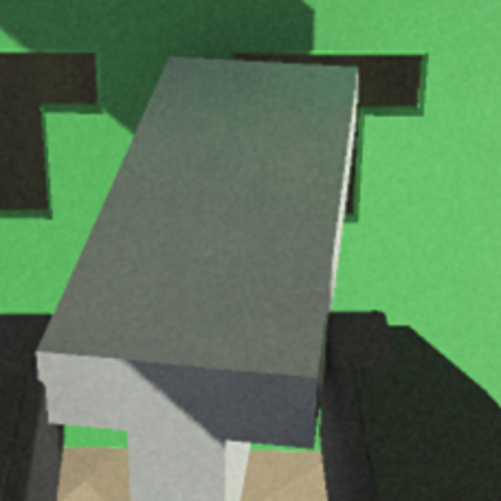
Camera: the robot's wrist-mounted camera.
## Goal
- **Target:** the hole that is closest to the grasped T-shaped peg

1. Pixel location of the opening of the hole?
x=324, y=139
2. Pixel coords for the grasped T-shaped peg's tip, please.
x=261, y=146
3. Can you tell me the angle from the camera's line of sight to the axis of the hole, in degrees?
27
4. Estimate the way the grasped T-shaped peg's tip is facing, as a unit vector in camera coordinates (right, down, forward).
[0.17, -0.47, 0.86]
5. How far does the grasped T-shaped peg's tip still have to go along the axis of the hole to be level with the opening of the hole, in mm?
4 mm
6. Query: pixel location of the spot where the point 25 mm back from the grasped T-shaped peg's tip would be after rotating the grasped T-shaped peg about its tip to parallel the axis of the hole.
x=262, y=234
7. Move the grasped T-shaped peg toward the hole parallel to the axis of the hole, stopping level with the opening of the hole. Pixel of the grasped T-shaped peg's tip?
x=261, y=134
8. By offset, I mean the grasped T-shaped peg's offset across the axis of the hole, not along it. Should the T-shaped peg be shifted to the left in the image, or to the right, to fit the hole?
It should be shifted to the right.
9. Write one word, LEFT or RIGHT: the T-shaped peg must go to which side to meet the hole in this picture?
RIGHT
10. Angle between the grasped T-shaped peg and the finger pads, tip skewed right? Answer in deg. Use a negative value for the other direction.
+9
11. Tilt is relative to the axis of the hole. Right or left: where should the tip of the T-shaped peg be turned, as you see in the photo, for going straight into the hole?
left
